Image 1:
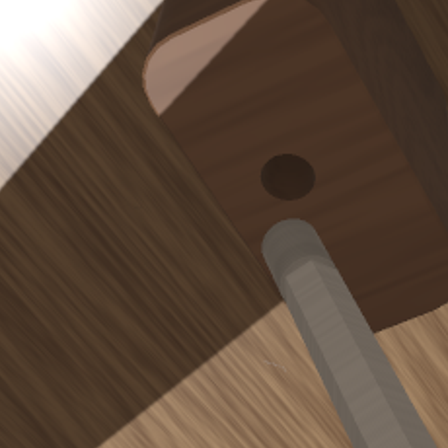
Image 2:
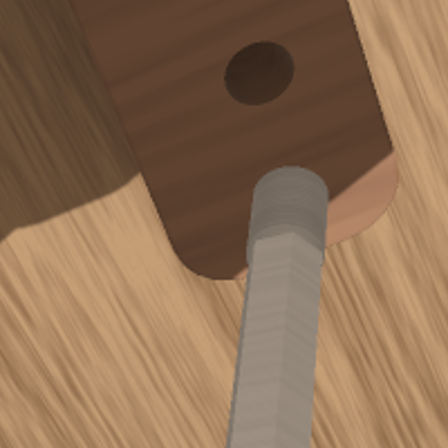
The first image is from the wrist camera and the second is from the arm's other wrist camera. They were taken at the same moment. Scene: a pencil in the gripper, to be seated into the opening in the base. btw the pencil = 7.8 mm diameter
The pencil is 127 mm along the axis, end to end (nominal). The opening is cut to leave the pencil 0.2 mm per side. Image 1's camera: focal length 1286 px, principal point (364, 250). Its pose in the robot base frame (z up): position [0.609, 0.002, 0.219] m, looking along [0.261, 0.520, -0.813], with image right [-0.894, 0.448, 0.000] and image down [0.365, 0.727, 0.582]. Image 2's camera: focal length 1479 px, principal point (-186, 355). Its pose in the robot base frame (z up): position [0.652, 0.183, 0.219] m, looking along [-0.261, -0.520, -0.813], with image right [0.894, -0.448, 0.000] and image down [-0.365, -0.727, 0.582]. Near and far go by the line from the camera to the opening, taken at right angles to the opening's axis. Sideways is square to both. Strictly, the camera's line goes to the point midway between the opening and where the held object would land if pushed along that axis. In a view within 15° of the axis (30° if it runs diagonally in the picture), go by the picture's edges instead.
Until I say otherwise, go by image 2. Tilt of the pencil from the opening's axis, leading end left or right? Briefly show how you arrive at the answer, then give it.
Leading end at (291, 191)
30 mm back along its center line: (274, 371)
If it were straight, that would be at (375, 349)
The difference has a component of 99.5 px left
At about 11.06 px/mm, that's 99.5 / 11.06 = 9.0 mm
Its tail end leans asin(9.0 / 30) = 17° that way, so its leading end points right
So: Right
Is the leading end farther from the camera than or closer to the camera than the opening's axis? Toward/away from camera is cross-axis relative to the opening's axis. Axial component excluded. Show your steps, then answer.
Image 2: leading end at (291, 191), opening at (259, 73)
Image 1: leading end at (288, 241), opening at (287, 177)
Let g be the gap along the axis, d the offset away from image 2's camera, and s the offset to the right in image 2
s ≈ -3.1 mm
In image 2 it looks 12.9 mm out along the axis: 0.49 g + 0.87 d + 0.01 s = 12.9
In image 1 it looks 8.6 mm out along the axis: 0.54 g - 0.64 d + 0.55 s = 8.6
Solving: g = 22.0 mm, d = 2.5 mm
So: Farther
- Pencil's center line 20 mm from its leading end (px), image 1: (326, 315)
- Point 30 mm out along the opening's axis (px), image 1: (277, 298)
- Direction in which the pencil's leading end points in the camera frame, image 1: [-0.28, -0.46, 0.84]
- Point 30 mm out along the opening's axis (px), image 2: (329, 196)
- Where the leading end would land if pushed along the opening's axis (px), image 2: (243, 102)
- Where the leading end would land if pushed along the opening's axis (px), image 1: (295, 156)
